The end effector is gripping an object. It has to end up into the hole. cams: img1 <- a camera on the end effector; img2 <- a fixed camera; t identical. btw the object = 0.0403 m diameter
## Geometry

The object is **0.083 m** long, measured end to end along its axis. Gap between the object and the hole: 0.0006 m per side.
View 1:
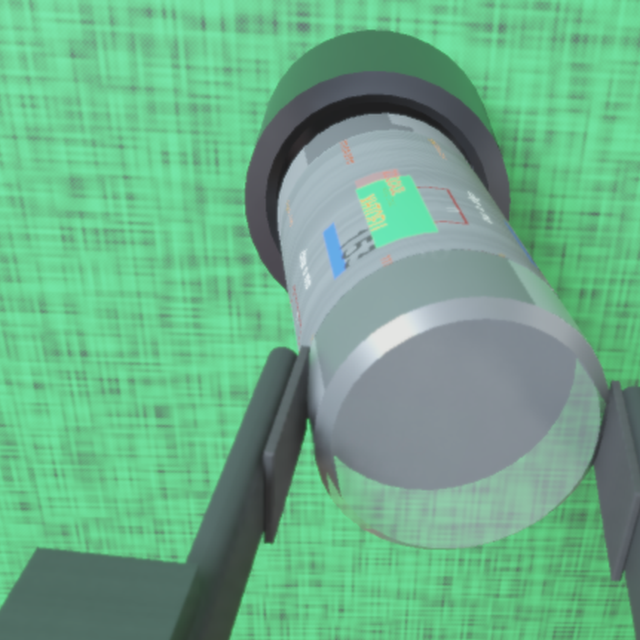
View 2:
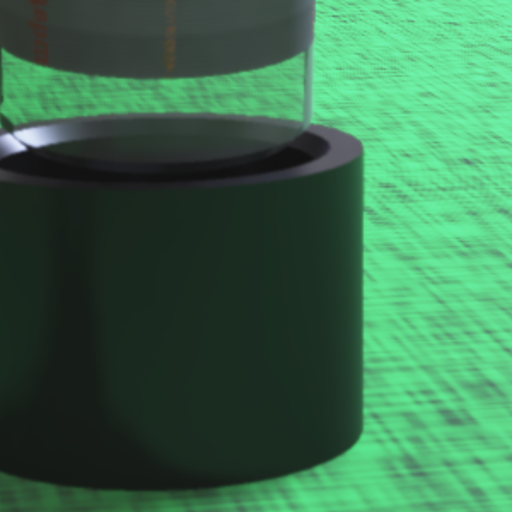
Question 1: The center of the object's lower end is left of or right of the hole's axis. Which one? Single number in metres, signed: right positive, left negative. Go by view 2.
0.0002

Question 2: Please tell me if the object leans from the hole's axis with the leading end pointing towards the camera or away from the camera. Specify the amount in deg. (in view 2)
8° away

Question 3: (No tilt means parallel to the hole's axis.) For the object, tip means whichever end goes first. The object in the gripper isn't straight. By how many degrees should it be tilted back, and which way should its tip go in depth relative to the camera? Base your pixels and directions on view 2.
8°, tip toward the camera

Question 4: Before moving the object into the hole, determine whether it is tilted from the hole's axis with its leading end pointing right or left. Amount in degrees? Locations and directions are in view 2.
1° left

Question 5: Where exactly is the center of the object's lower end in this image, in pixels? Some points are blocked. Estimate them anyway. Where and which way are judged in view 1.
[378, 212]

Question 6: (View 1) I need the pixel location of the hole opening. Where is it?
[378, 208]

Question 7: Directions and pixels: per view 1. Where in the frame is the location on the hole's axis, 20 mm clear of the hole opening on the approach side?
[379, 247]

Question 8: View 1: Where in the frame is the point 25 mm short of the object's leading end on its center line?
[398, 263]

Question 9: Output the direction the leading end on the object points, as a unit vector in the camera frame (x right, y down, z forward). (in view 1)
[-0.19, -0.56, 0.81]

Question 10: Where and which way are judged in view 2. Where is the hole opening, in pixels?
[154, 148]

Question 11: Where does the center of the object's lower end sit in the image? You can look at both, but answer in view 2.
[155, 127]

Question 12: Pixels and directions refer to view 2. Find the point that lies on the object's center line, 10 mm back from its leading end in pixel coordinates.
[154, 51]

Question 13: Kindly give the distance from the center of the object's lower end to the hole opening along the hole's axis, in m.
0.0026

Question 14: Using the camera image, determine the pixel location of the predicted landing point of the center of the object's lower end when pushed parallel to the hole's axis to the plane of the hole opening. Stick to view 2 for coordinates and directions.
[155, 147]

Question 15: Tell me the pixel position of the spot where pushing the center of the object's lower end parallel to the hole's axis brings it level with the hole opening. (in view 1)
[378, 207]
